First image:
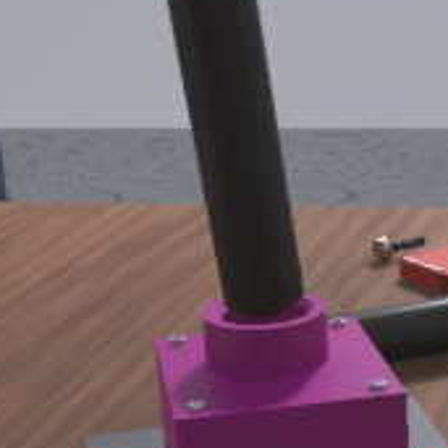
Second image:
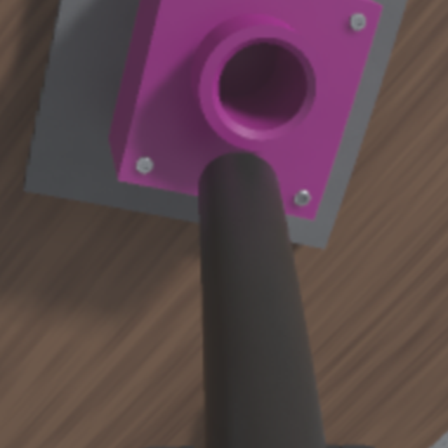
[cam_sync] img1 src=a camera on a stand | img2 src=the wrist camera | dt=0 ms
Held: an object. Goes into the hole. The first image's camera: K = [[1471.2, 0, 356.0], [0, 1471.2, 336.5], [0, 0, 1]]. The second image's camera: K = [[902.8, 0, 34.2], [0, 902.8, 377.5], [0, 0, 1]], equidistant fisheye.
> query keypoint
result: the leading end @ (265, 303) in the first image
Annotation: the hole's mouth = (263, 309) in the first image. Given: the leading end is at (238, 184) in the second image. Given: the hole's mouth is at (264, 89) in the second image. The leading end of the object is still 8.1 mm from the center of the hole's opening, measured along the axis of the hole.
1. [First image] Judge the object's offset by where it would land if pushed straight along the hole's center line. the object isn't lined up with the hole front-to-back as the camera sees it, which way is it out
forward, toward the camera
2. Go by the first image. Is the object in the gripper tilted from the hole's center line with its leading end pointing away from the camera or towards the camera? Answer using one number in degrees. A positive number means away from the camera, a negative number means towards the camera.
+8
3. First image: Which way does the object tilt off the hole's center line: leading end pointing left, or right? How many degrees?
right, 5°
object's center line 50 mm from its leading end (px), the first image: (228, 93)
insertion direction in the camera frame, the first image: [0.05, 0.95, 0.32]
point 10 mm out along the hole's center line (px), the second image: (275, 101)
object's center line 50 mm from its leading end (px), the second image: (252, 311)
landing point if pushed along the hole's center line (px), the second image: (231, 171)
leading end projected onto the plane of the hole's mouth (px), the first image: (268, 337)
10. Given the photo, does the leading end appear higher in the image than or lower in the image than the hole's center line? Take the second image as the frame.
lower
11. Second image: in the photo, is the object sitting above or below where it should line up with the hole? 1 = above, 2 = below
2
